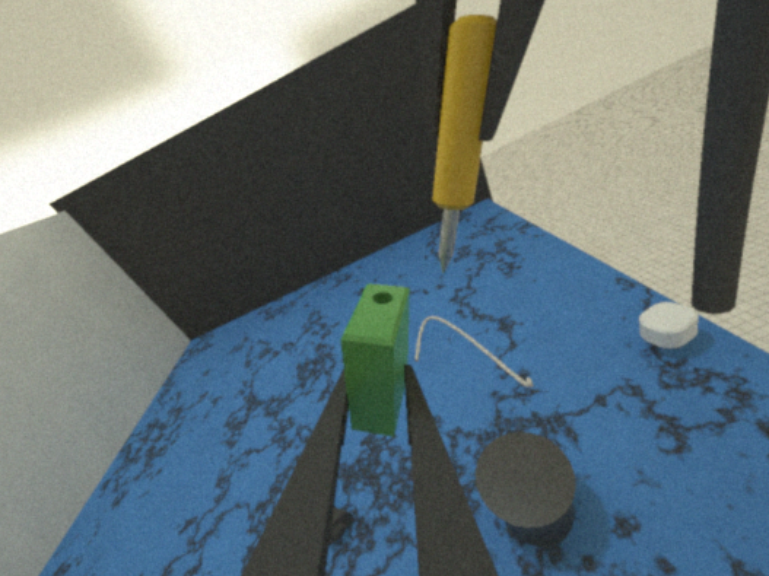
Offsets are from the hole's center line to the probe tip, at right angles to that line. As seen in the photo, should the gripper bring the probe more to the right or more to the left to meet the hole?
It should bring it more to the left.
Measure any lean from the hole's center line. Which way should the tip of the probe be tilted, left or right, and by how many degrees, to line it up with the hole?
Right, 3 degrees
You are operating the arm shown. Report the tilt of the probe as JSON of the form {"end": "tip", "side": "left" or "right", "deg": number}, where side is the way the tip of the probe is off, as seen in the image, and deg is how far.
{"end": "tip", "side": "left", "deg": 3}
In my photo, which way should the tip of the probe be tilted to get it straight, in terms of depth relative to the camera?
Away from the camera
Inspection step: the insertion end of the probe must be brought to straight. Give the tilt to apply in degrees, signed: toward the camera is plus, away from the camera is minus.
-4°
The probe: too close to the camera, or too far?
Too far
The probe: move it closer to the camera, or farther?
Closer
